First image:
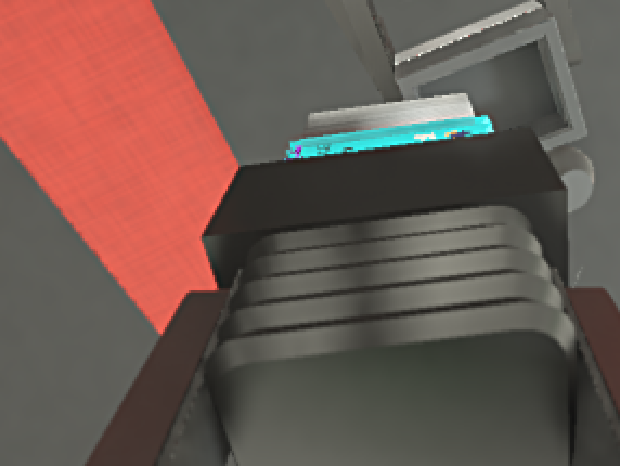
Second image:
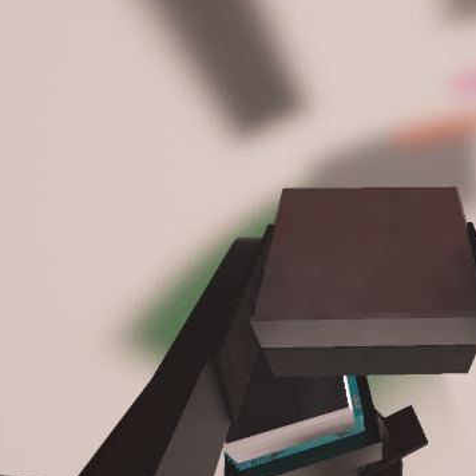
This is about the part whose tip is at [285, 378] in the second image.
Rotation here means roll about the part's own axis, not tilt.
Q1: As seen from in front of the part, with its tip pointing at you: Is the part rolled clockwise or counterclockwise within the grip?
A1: Clockwise

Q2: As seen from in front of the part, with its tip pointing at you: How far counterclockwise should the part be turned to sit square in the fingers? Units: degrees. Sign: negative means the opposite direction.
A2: +8

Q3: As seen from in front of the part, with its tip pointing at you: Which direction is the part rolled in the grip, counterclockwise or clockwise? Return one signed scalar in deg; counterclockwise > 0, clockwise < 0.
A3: -8
